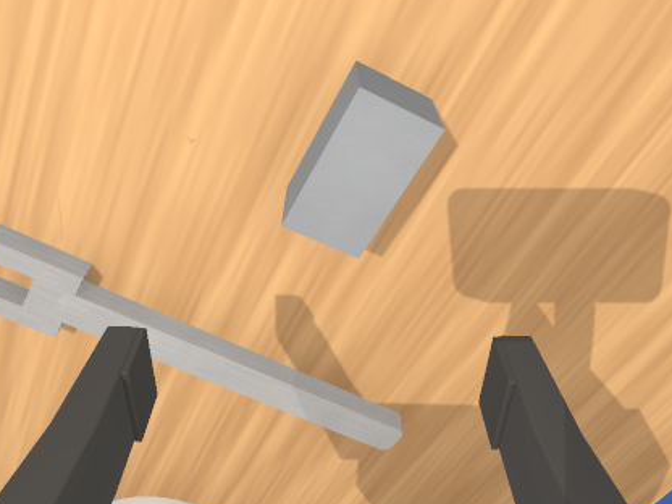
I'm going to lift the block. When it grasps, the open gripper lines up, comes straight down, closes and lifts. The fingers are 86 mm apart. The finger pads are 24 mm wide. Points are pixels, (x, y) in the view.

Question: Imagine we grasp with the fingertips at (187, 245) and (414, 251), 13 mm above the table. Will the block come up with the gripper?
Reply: No
